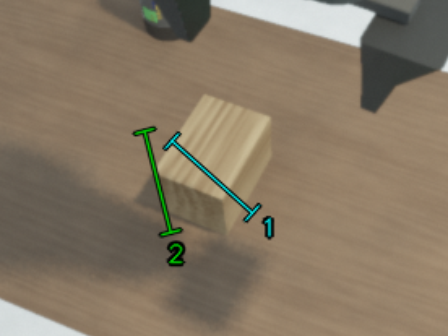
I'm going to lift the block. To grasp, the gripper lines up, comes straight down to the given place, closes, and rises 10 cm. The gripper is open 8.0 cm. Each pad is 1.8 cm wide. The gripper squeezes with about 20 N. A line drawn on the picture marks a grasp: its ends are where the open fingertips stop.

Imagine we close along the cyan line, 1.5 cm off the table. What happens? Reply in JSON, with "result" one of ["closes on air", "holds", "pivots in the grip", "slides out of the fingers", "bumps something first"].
{"result": "holds"}
